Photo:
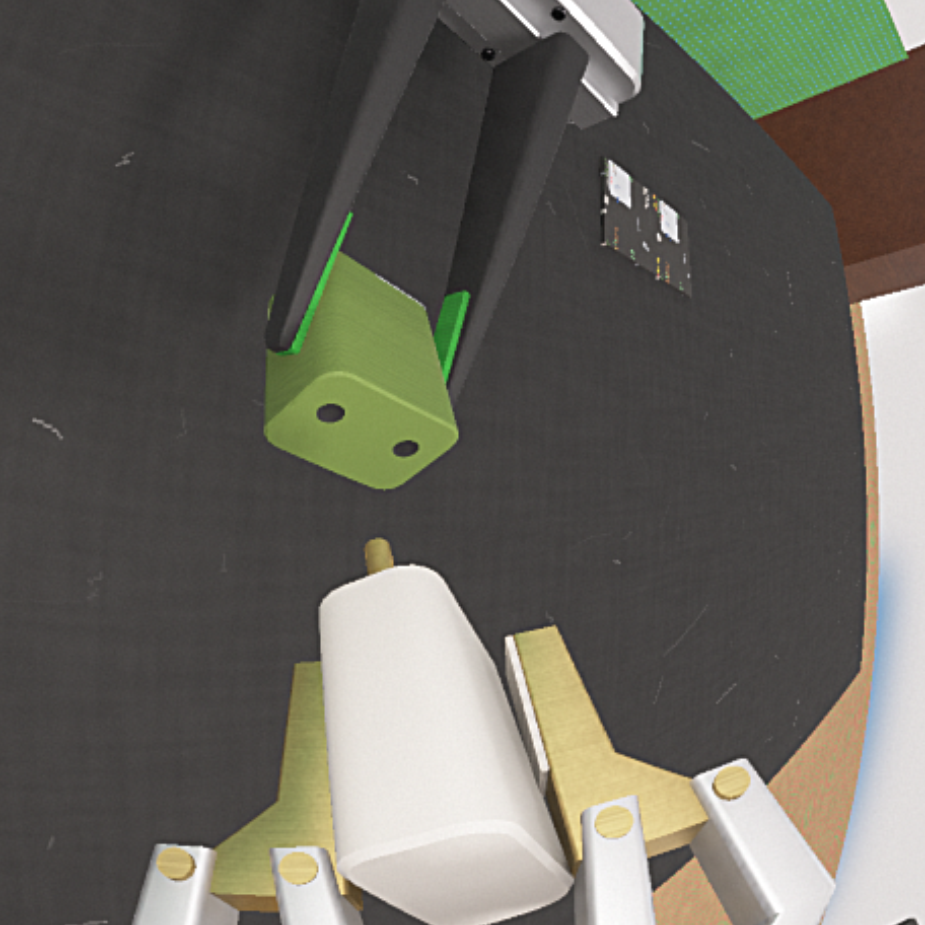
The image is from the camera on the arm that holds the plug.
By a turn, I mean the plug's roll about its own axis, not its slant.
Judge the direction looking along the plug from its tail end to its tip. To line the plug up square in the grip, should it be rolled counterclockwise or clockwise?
Clockwise
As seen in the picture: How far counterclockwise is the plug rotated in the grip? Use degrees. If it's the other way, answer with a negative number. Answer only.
16
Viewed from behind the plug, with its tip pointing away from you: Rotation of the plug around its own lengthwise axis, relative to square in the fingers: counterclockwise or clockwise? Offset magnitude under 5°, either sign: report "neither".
Counterclockwise
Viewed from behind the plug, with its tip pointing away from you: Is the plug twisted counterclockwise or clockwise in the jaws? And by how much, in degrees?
16° counterclockwise
